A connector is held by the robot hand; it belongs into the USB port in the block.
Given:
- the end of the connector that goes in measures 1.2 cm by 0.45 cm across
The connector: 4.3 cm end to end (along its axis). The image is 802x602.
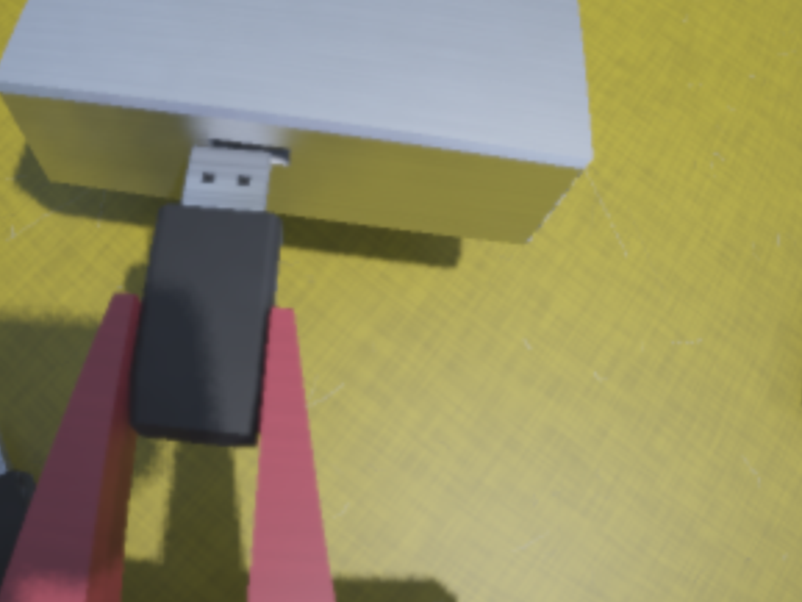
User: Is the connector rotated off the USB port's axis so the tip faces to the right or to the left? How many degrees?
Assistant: left, 2.7°
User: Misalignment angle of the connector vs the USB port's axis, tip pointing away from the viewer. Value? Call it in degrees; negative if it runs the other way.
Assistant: +6.0
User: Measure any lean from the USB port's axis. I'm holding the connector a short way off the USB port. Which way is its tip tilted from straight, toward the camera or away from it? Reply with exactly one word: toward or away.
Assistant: away
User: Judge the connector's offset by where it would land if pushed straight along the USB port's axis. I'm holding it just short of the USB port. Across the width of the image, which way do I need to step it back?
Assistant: To the right.
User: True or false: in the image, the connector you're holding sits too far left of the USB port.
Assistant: True
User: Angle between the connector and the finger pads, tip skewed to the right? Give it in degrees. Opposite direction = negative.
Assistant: 0.0
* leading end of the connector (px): (231, 156)
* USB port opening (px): (249, 151)
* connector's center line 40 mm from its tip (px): (197, 411)
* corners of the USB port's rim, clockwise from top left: (207, 137), (290, 148), (290, 165), (210, 154)
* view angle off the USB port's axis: 61.1°
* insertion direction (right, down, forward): [0.11, -0.88, 0.46]
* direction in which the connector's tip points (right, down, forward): [0.04, -0.84, 0.54]
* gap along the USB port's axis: 0.7 mm
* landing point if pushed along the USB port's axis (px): (232, 152)
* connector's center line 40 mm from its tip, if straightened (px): (182, 415)
